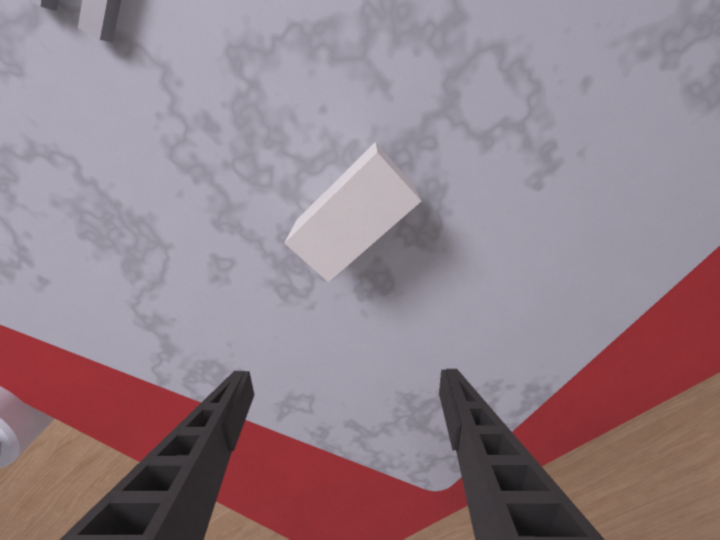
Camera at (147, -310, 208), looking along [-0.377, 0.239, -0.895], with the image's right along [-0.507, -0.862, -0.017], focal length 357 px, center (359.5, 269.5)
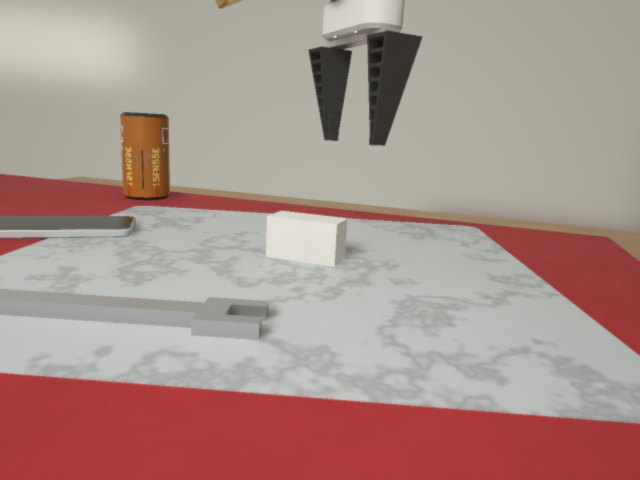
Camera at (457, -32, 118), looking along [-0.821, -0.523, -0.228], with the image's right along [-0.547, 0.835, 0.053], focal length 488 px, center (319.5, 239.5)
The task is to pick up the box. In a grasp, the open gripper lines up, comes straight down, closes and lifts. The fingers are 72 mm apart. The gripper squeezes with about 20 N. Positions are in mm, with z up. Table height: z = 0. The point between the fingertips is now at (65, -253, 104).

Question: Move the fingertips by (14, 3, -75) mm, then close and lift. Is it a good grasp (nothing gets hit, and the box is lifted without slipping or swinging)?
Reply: No.

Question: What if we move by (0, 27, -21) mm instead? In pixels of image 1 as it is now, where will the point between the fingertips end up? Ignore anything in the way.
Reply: (297, 370)
